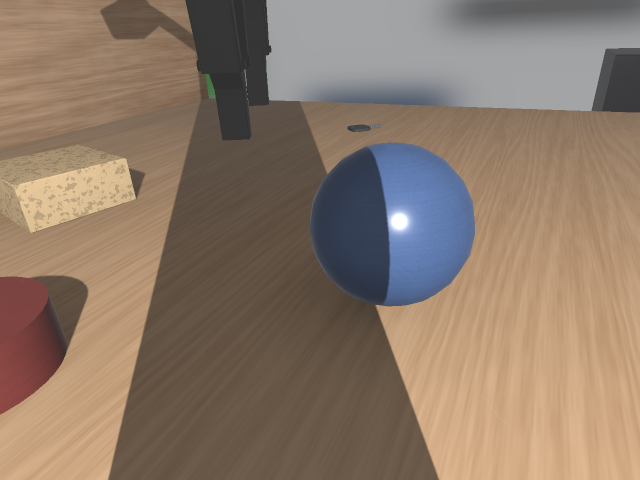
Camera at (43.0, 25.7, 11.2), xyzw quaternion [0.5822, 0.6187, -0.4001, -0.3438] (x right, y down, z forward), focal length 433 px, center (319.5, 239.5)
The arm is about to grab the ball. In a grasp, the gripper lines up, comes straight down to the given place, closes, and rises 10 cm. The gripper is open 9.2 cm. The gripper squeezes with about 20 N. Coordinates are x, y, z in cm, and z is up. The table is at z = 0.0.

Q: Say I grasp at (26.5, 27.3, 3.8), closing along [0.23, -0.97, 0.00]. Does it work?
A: Yes
